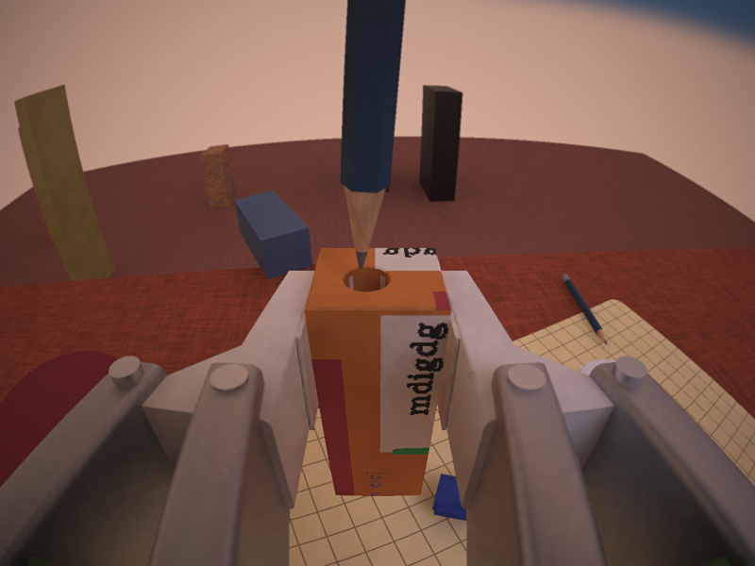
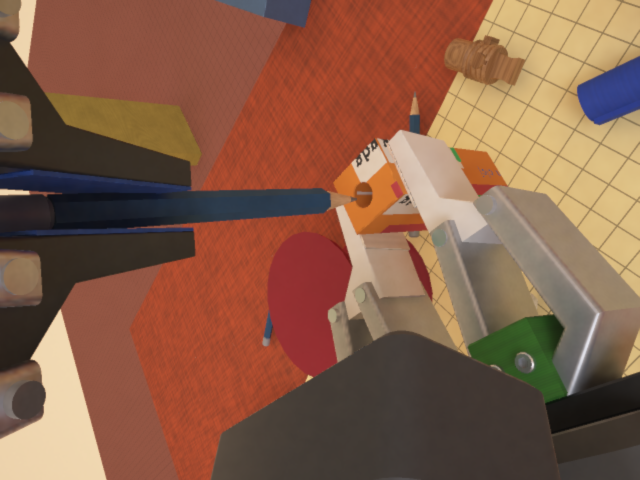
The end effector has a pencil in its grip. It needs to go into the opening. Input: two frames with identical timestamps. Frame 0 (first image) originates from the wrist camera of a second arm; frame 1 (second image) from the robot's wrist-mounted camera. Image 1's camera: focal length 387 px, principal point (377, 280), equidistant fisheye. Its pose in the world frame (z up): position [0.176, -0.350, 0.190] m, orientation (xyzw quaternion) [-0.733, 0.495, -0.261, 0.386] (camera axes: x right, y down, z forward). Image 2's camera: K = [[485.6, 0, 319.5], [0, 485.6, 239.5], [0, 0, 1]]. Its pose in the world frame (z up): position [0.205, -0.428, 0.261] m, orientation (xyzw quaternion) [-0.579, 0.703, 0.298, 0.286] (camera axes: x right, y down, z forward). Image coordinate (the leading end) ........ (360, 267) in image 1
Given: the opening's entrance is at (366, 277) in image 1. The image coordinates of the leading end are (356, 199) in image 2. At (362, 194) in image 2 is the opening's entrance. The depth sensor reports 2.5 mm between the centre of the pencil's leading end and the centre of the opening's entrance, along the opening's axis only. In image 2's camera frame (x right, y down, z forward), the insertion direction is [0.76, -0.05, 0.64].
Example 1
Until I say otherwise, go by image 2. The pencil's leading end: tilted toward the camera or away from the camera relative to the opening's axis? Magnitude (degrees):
6 degrees away
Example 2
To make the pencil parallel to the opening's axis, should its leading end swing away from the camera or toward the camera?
toward
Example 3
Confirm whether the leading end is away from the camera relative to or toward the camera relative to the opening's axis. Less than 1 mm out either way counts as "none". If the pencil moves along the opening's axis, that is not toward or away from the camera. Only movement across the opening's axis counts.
none
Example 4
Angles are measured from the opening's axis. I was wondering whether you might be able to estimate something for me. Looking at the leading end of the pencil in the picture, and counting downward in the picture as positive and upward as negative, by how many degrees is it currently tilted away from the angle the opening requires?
-2°
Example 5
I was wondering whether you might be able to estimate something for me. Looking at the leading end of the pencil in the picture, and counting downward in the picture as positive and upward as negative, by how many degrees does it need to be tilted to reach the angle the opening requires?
+2°
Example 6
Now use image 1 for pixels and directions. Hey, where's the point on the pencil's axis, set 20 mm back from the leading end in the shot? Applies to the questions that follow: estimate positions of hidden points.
(367, 147)
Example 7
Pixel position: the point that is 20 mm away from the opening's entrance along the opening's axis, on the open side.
(364, 159)
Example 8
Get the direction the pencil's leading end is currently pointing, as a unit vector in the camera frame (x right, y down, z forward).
[-0.07, 0.80, 0.60]
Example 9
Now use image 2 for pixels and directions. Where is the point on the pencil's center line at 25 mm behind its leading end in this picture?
(295, 202)
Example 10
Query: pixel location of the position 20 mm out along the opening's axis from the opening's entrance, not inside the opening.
(311, 194)
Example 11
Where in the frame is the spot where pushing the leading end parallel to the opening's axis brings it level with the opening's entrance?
(362, 199)
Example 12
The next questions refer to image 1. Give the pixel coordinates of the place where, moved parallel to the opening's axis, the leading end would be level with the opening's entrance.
(361, 280)
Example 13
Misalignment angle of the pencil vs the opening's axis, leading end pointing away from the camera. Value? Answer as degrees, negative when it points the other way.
5
